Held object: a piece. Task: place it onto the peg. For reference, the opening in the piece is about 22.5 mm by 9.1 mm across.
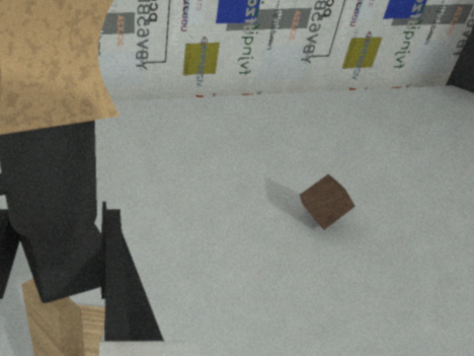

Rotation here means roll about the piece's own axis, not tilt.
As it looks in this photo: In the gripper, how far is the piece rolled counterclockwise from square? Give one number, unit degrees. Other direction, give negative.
22
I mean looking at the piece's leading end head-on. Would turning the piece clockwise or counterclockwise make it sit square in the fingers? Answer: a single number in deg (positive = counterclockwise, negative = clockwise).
22
